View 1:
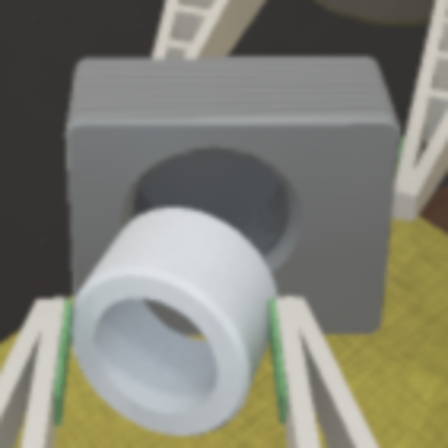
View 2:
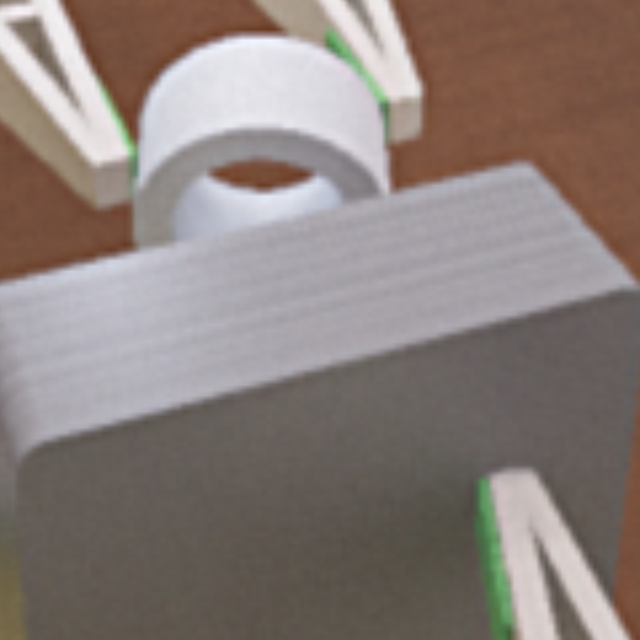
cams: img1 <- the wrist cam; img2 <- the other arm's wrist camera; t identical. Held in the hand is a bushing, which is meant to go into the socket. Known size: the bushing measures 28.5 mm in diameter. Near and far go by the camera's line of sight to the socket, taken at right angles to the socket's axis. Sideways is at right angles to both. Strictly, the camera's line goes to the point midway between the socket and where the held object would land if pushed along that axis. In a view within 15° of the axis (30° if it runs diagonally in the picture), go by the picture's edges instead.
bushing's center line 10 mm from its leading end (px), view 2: (261, 165)
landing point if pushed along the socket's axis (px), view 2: (334, 346)
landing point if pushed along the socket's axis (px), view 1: (189, 203)

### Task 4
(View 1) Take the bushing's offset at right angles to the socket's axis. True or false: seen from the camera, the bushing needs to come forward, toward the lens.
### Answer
False
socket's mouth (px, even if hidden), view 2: (296, 389)
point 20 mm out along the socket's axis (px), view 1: (216, 307)
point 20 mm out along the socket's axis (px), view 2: (228, 267)
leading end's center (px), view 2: (261, 227)

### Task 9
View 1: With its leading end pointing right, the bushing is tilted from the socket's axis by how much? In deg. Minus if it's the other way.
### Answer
20.9

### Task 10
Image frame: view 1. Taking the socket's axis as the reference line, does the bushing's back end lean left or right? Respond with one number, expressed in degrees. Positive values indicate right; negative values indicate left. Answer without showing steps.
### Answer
-20.9
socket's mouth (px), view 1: (211, 221)
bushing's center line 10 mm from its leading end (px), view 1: (169, 328)

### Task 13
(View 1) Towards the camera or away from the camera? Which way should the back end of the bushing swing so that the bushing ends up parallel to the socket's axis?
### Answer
away

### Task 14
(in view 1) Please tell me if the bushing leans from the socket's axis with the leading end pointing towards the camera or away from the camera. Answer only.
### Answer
away
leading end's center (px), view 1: (192, 287)

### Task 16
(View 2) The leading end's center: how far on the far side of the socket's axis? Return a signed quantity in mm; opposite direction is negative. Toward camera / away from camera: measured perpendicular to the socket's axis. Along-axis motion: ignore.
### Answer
-2

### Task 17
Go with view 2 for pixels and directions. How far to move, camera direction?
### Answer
2 mm away from the camera.
